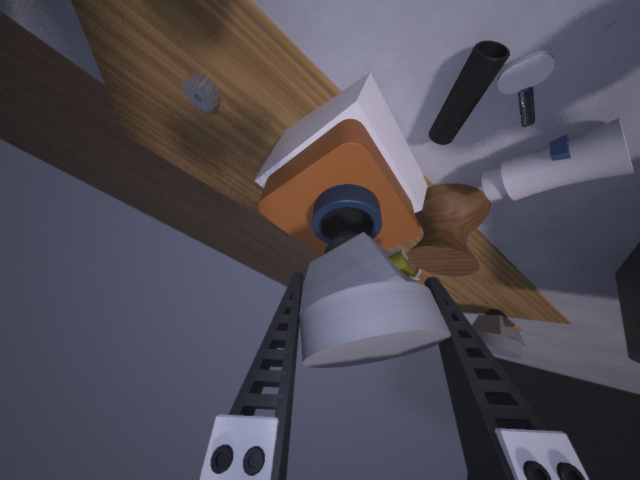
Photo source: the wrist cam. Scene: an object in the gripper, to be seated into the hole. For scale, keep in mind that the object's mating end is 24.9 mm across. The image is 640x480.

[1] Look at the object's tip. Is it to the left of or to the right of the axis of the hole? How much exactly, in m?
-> Left, 0.0005 m

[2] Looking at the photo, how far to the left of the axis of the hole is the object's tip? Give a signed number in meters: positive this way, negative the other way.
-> 0.0005

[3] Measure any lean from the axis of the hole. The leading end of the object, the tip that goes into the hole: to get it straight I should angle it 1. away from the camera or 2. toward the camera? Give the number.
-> 1

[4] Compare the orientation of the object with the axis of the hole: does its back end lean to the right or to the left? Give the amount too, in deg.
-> Right, 11.7°

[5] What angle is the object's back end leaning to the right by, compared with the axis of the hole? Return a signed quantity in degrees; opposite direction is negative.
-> 11.7

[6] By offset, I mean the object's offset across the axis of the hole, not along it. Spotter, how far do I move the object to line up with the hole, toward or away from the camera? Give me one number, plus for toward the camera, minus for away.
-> +3.1 mm
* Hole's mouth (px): (346, 227)
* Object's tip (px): (345, 239)
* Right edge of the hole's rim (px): (372, 227)
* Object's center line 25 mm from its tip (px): (356, 281)
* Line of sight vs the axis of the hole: 48.2°
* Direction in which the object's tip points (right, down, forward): [-0.14, -0.79, 0.60]
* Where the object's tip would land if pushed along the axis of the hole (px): (345, 231)
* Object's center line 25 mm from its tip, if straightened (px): (345, 281)
